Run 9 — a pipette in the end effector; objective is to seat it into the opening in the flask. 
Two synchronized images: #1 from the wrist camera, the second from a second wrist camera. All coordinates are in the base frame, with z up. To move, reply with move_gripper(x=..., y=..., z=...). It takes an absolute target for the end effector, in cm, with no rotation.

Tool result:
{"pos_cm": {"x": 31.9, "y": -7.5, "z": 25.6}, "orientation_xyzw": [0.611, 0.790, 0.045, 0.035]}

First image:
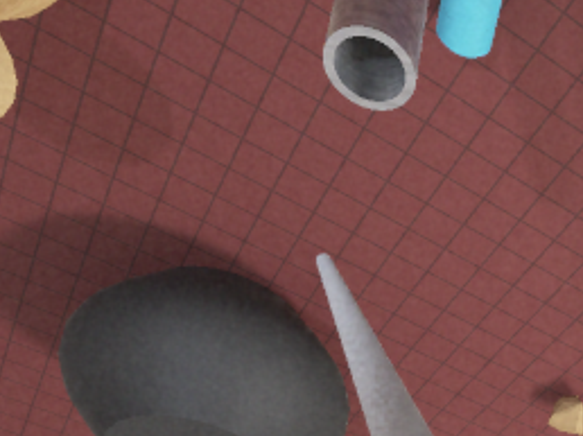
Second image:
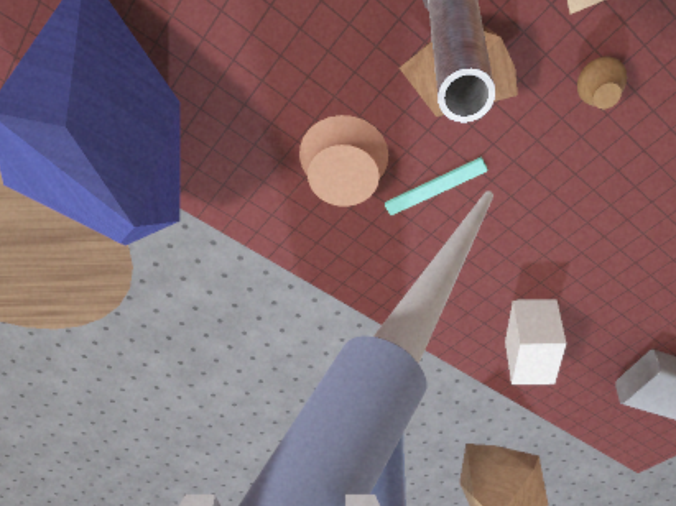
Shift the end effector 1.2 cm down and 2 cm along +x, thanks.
move_gripper(x=33.9, y=-7.5, z=24.4)
